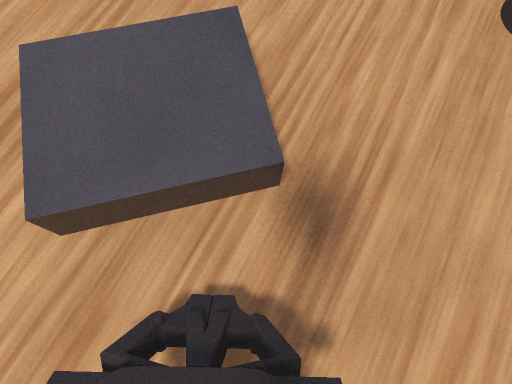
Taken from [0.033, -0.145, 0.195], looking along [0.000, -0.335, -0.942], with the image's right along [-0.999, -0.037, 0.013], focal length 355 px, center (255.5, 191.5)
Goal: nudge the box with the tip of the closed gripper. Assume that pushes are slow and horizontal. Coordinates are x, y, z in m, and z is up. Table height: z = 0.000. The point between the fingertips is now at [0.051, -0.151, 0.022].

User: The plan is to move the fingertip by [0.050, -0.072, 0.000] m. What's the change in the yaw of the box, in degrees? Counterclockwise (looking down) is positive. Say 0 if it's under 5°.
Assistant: -15

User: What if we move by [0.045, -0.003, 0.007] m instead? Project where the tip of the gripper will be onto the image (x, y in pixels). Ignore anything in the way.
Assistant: [112, 291]

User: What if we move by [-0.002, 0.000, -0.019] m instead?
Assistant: [219, 305]

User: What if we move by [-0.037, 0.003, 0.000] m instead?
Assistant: [293, 314]
